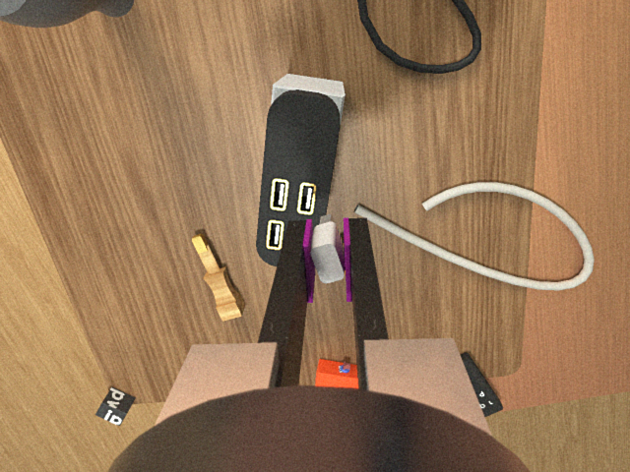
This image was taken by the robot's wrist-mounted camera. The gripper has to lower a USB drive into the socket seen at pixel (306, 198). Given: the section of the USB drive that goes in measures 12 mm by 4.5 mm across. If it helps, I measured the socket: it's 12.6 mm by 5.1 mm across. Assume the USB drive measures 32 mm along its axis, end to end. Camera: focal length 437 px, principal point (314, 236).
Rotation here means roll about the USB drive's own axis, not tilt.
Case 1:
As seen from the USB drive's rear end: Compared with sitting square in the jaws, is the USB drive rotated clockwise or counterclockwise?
counterclockwise
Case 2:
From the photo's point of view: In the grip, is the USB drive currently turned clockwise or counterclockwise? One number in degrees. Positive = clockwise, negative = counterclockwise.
-15
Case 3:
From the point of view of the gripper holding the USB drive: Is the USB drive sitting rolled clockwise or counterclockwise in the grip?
counterclockwise
